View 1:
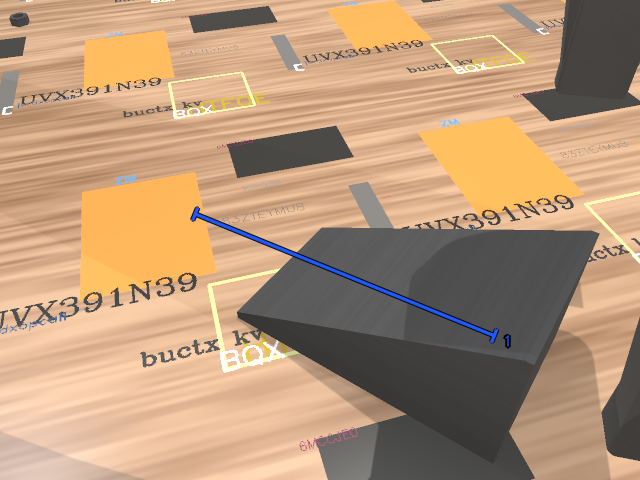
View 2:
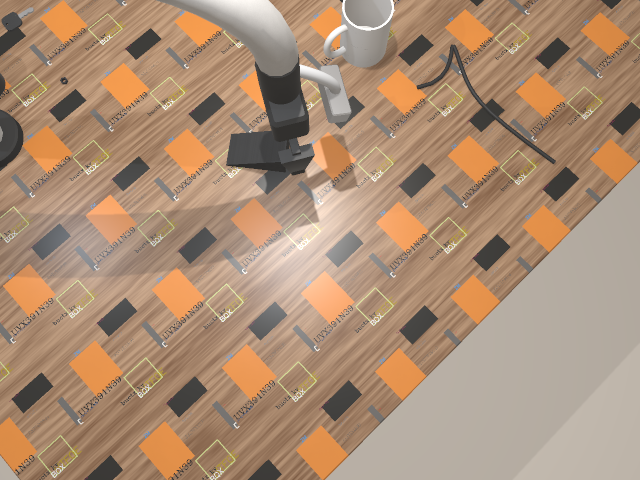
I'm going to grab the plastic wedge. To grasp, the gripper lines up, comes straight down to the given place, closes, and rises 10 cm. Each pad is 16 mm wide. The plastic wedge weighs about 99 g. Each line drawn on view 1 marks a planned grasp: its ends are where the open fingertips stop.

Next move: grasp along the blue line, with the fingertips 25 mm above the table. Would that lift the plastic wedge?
No.
